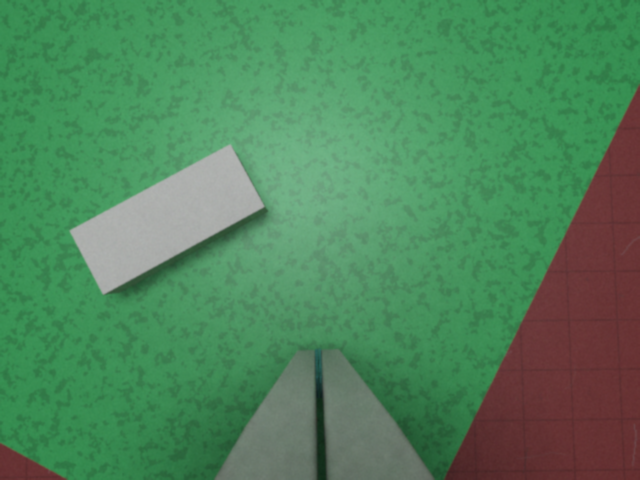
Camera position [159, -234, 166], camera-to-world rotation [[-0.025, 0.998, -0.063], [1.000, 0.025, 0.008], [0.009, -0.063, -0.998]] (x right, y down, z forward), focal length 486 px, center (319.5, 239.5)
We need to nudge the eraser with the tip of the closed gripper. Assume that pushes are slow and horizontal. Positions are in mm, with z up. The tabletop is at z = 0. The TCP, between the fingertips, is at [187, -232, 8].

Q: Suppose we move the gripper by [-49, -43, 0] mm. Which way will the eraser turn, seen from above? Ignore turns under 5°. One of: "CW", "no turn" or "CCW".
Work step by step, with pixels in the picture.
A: The push goes from [318, 358] to [191, 204].
In the picture, it goes mostly up.
The center of mass is at [173, 220].
The push's line passes right of the center of mass.
Pushing up, right of the center of mass, turns it counterclockwise.
Answer: CCW
